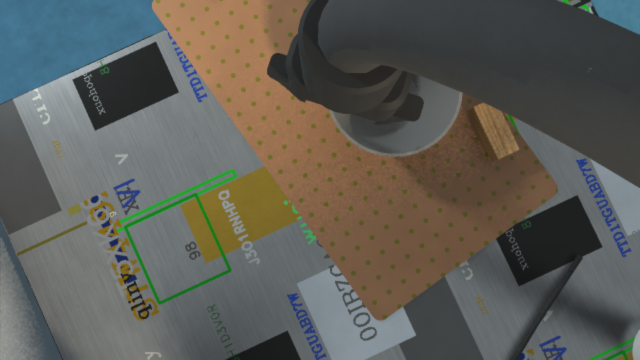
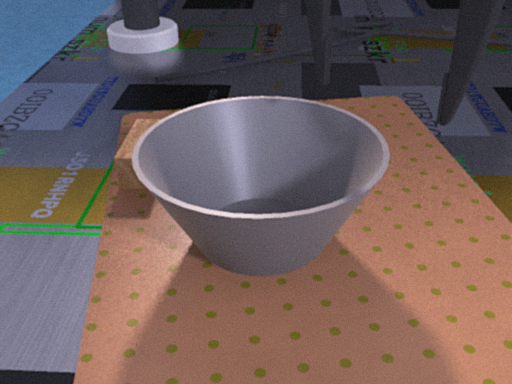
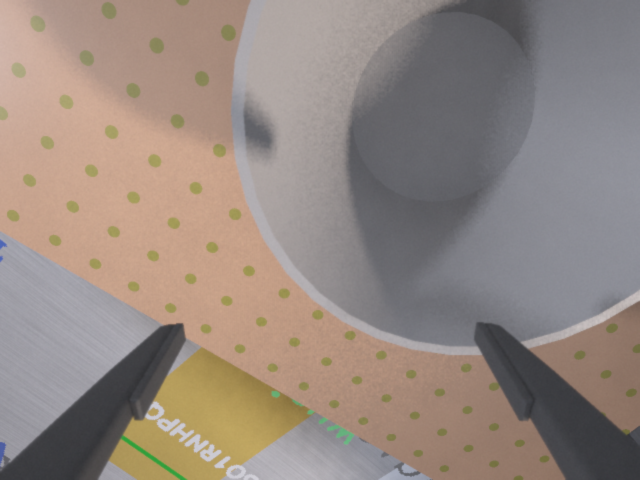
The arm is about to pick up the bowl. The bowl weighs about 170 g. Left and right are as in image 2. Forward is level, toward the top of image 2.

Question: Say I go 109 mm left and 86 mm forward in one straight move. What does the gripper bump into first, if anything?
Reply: Nothing
